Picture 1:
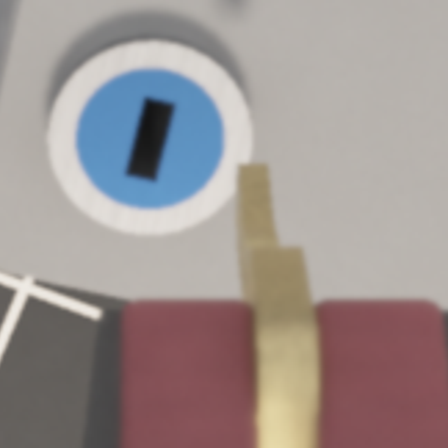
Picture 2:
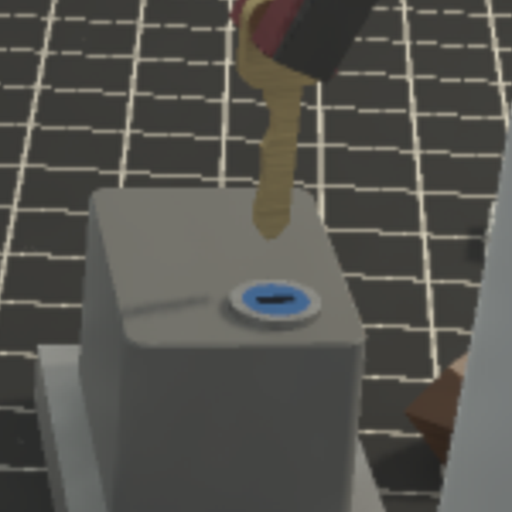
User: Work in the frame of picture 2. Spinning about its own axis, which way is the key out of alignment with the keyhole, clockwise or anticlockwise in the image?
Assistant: It's out anticlockwise.

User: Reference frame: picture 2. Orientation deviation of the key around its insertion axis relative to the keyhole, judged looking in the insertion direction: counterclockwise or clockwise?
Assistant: counterclockwise

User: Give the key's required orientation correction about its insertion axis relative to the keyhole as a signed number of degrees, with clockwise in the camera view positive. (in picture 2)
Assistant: 14°

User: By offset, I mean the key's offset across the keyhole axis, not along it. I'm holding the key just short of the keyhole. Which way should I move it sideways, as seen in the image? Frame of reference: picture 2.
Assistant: Right.

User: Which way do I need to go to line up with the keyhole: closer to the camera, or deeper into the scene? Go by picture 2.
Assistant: Closer to the camera.

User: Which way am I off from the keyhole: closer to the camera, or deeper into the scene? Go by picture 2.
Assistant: Deeper into the scene.

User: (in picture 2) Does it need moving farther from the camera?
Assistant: No.
